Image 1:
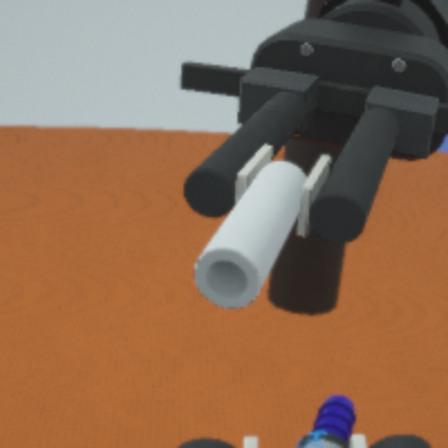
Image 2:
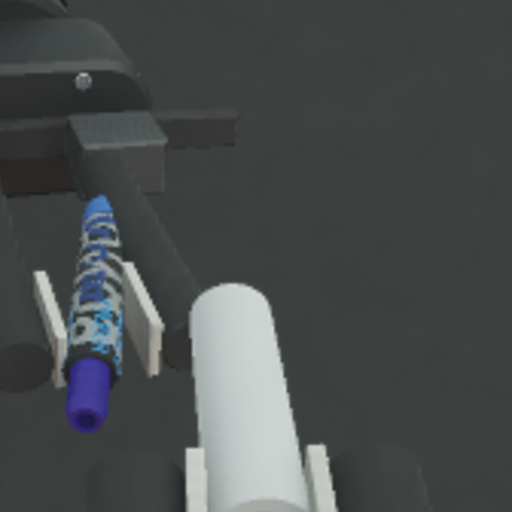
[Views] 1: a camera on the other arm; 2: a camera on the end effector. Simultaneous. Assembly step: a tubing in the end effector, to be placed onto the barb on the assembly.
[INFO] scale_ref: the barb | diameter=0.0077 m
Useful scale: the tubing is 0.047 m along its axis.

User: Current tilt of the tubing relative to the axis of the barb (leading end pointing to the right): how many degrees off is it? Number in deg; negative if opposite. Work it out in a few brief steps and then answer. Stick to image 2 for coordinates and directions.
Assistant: Leading end at (230, 316)
30 mm back along its center line: (248, 441)
If it were straight, that would be at (242, 442)
The difference has a component of 5.7 px to the right
At about 7.33 px/mm, that's 5.7 / 7.33 = 0.8 mm
Its tail end leans asin(0.8 / 30) = 2° that way, so its leading end points to the left
Final answer: -2
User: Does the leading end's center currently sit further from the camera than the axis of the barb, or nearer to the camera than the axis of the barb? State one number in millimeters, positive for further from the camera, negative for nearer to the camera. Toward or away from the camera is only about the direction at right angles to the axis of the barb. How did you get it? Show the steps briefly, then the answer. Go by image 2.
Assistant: Image 2: leading end at (230, 316), barb at (85, 420)
Image 1: leading end at (226, 279), barb at (339, 406)
Let g be the gap along the axis, d the offset away from image 2's camera, and s the offset to the right in image 2
s ≈ 24.1 mm
In image 2 it looks -18.9 mm out along the axis: 0.66 g + 0.75 d - 0.08 s = -18.9
In image 1 it looks 16.6 mm out along the axis: 0.65 g - 0.76 d - 0.08 s = 16.6
Solving: g = 1.0 mm, d = -23.5 mm
Final answer: -23.5
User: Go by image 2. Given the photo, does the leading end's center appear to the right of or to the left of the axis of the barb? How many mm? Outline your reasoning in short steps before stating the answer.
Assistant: Leading end at (230, 316), barb at (85, 420)
Gap along the axis ≈ 1.1 mm
Pushed straight on, it lands at (229, 312)
Its miss has a component of 142.7 px to the right
Scale that way ≈ 5.91 px/mm
Offset = 142.7 / 5.91 = 24.1 mm
Final answer: Right, 24.1 mm
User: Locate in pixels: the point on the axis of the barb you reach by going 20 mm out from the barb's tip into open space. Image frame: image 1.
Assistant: (356, 350)
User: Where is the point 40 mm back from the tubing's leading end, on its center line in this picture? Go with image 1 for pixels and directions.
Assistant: (275, 197)
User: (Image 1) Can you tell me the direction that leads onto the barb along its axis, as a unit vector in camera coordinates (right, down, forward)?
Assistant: [-0.27, 0.53, -0.80]
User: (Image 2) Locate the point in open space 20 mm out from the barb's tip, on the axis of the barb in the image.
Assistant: (77, 501)
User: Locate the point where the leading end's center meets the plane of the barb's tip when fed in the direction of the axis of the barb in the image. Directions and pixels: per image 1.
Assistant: (224, 282)
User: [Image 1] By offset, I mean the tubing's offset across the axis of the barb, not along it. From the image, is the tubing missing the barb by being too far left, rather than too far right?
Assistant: Yes
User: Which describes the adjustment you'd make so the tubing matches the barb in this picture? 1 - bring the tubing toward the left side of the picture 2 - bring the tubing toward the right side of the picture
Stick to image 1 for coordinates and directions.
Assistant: 2
